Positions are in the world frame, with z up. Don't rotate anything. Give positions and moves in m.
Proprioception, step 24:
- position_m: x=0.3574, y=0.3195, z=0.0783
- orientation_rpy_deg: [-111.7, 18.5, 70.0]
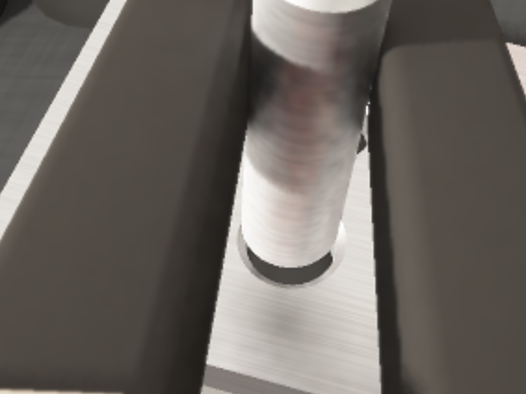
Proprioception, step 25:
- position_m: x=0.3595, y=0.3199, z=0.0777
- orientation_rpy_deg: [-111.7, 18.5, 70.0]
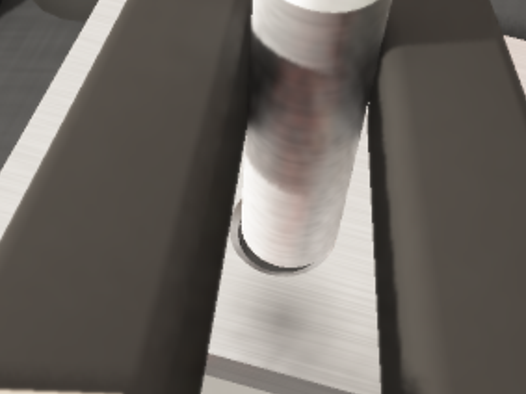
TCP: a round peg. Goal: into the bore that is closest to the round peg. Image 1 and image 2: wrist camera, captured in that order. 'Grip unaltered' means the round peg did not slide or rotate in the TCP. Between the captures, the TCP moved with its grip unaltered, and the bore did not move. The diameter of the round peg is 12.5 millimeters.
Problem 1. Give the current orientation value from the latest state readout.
[-111.7, 18.5, 70.0]
